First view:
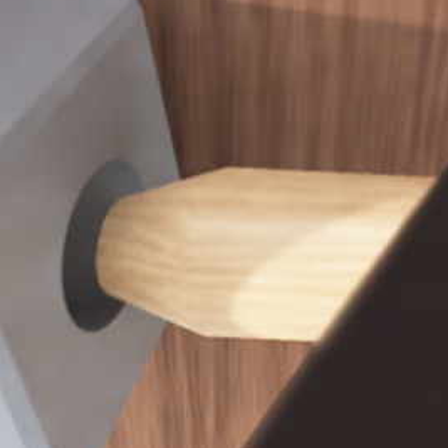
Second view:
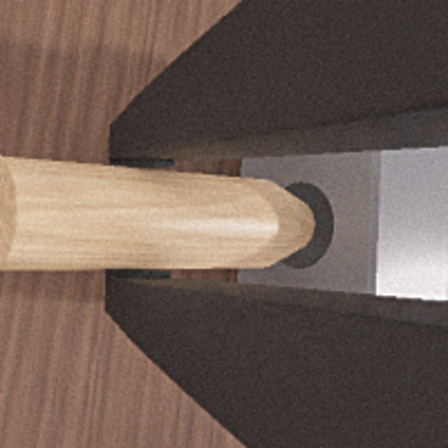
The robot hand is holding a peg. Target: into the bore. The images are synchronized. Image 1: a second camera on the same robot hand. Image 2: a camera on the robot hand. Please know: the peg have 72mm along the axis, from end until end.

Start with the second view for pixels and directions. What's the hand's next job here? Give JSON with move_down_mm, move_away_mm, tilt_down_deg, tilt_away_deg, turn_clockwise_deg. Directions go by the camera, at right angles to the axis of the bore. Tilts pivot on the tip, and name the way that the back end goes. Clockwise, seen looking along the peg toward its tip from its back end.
{"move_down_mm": 0.0, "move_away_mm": 0.1, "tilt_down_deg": 0, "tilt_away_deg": 0, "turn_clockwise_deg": 0}
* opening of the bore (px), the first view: (108, 243)
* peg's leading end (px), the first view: (121, 245)
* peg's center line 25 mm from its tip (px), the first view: (346, 255)
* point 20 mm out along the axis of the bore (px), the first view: (289, 252)
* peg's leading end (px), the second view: (294, 225)
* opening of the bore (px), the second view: (299, 225)
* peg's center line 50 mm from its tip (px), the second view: (103, 217)
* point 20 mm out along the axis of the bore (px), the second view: (232, 222)
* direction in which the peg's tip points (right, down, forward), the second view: [0.80, 0.01, 0.60]
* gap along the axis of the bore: 1.4 mm
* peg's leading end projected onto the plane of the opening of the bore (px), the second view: (299, 225)
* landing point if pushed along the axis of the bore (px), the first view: (108, 244)
